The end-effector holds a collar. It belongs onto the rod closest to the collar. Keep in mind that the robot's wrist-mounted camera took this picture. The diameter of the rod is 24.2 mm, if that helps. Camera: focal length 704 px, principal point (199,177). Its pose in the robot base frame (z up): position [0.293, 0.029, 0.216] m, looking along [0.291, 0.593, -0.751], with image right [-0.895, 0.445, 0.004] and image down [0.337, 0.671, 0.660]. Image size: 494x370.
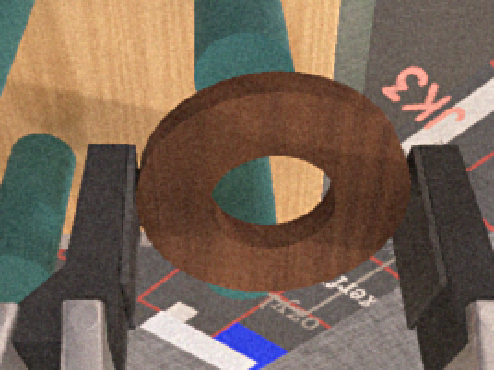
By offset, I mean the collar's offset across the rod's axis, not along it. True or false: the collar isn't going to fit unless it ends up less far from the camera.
True

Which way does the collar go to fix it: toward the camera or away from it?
Toward the camera, 2 mm.

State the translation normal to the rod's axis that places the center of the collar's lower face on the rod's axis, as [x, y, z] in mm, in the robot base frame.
[2.4, -2.8, 0.0]

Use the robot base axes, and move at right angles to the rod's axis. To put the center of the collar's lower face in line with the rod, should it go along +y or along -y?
-y

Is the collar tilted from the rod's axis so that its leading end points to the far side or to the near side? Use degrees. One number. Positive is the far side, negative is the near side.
0
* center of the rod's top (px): (244,78)
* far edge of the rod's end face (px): (248,118)
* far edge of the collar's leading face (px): (278,267)
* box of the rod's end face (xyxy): [193, 33, 294, 118]
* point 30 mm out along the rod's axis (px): (251,158)
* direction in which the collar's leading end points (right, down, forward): [0.00, -0.66, 0.75]
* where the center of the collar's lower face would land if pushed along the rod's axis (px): (257,83)
